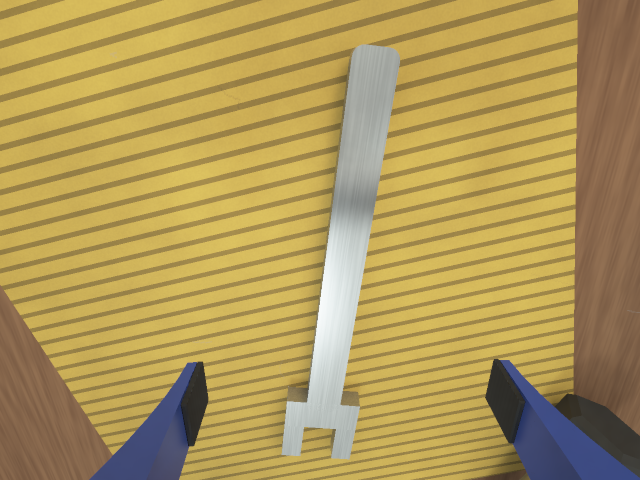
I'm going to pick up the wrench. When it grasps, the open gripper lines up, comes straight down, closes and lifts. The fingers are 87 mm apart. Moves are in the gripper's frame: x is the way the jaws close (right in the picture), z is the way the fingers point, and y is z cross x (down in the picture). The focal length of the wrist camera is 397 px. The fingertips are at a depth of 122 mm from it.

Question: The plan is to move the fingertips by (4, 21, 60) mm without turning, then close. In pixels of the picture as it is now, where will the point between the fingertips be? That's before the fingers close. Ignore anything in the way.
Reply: (345, 320)

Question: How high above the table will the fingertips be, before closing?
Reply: 7 mm

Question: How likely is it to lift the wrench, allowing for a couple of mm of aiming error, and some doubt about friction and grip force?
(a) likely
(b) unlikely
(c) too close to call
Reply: a

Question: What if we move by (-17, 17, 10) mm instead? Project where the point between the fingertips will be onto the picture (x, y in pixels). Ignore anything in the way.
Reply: (296, 396)

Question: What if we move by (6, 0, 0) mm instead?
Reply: (367, 379)
